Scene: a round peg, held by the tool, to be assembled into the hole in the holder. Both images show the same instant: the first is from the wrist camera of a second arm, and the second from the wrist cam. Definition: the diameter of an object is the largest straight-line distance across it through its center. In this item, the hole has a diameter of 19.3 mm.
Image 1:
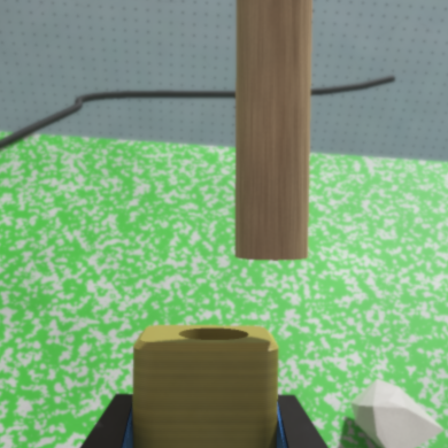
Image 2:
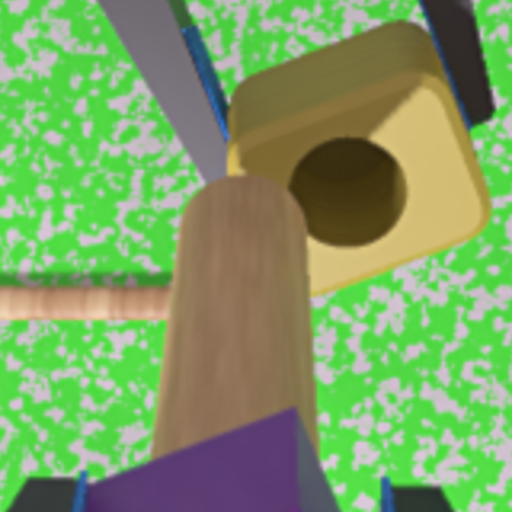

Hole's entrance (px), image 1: (213,333)
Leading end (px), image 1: (271,256)
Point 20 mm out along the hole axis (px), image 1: (214,260)
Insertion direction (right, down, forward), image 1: [-0.01, 1.00, 0.07]
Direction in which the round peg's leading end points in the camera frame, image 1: [0.00, 0.99, 0.10]
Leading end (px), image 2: (242,234)
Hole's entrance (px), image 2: (347,193)
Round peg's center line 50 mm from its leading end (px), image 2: (238,380)
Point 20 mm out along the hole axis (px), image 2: (354,242)
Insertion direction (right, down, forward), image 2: [-0.05, -0.32, 0.95]
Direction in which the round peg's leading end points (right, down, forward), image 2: [-0.04, -0.29, 0.96]
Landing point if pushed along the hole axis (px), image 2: (244,182)
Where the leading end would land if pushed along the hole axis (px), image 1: (269,339)
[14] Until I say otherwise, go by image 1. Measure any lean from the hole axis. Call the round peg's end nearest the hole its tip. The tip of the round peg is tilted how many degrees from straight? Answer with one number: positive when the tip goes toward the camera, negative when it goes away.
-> -1.8°
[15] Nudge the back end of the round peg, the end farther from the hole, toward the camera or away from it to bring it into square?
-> Away from it
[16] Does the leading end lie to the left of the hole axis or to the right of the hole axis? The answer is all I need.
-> Right
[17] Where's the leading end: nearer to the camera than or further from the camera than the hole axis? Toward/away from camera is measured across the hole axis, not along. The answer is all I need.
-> Nearer
